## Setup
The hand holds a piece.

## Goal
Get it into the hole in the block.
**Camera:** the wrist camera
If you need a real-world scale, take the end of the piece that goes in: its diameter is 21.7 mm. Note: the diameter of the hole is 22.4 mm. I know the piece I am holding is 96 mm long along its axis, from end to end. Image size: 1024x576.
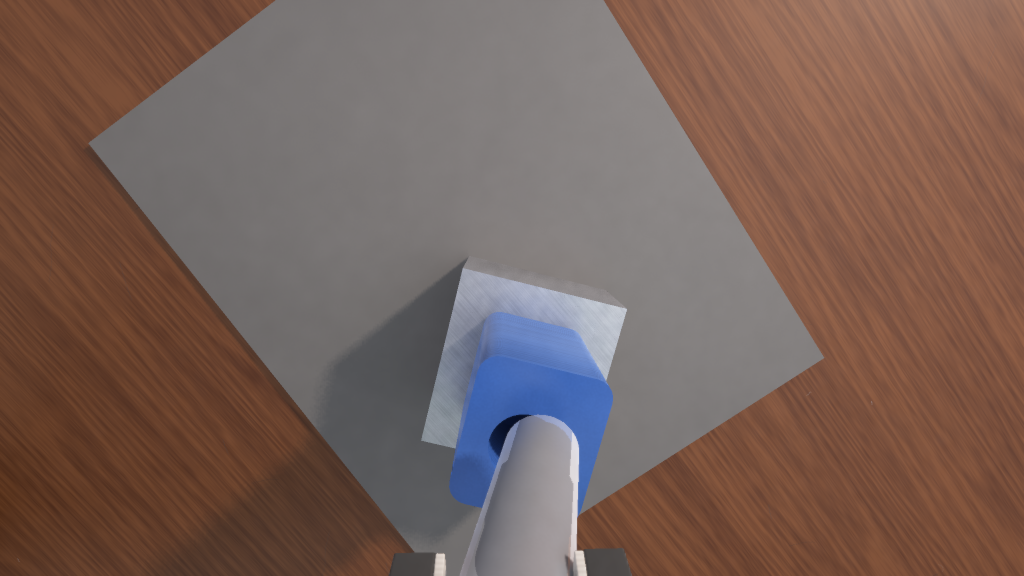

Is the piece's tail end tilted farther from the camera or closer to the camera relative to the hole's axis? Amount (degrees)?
closer, 1°

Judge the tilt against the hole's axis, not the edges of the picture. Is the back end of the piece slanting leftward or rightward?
It slants leftward.

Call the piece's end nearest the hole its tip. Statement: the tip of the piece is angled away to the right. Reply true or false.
true

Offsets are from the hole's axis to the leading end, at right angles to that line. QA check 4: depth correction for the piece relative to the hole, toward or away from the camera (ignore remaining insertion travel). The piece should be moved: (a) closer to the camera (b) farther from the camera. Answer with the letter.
b

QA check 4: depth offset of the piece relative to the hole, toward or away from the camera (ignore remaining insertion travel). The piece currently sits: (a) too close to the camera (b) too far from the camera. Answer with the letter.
a
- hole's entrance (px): [523, 448]
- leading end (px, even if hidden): [541, 448]
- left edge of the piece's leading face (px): [508, 450]
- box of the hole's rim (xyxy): [488, 414, 558, 481]
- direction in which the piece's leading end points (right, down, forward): [0.13, -0.15, 0.98]
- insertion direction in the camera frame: [-0.02, -0.16, 0.99]
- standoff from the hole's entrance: 12.9 mm
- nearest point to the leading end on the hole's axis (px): [525, 467]
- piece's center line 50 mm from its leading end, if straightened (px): [559, 558]
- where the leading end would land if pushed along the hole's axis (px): [538, 430]
